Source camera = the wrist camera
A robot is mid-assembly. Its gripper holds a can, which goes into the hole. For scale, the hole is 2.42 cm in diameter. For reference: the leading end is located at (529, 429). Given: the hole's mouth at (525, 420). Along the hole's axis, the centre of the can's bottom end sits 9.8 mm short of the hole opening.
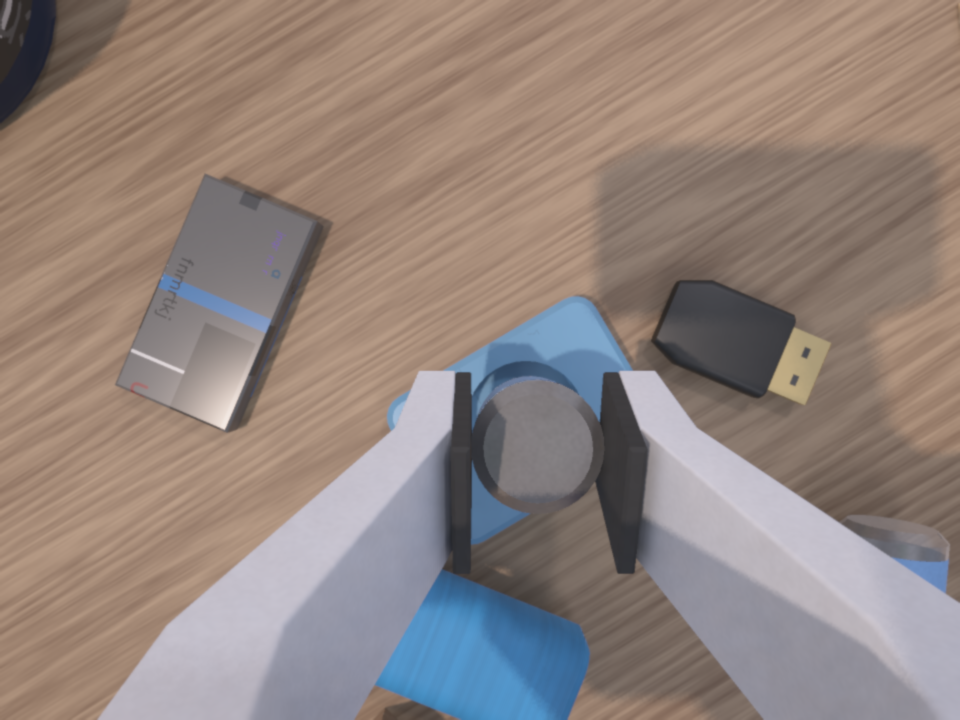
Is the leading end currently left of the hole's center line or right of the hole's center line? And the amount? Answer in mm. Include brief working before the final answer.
Leading end at (529, 429), hole at (525, 420)
Gap along the axis ≈ 9.8 mm
Pushed straight in, it lands at (526, 424)
Its miss has a component of 0.4 px right
Scale that way ≈ 4.9 px/mm
Offset = 0.4 / 4.9 = 0.1 mm
Answer: right, 0.1 mm

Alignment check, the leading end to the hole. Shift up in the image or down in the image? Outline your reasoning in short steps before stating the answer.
Leading end at (529, 429), hole at (525, 420)
Gap along the axis ≈ 9.8 mm
Pushed straight in, it lands at (526, 424)
Its miss has a component of 4.7 px down in the image
Scale that way ≈ 4.9 px/mm
Offset = 4.7 / 4.9 = 1.0 mm
Answer: up

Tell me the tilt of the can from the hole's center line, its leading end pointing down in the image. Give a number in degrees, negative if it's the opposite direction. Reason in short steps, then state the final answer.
Leading end at (529, 429)
30 mm back along its center line: (537, 447)
If it were straight, that would be at (541, 448)
The difference has a component of 0.9 px up in the image
At about 6.55 px/mm, that's 0.9 / 6.55 = 0.1 mm
Its rear end leans asin(0.1 / 30) = 0° that way
Answer: 0

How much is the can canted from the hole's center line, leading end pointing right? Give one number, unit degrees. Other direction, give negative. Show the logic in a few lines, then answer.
Leading end at (529, 429)
30 mm back along its center line: (537, 447)
If it were straight, that would be at (541, 448)
The difference has a component of 4.2 px left
At about 6.55 px/mm, that's 4.2 / 6.55 = 0.6 mm
Its rear end leans asin(0.6 / 30) = 1° that way, so its leading end points right
Answer: 1

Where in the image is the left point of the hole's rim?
(466, 420)

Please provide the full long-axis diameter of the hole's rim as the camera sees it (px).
118 px

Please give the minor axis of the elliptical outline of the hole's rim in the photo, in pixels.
117 px

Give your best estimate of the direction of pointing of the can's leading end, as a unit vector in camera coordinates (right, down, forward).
[0.02, 0.00, 1.00]

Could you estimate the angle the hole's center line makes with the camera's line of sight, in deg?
6 degrees

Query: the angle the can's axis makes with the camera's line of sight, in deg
6 degrees

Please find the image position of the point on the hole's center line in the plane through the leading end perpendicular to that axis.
(528, 424)
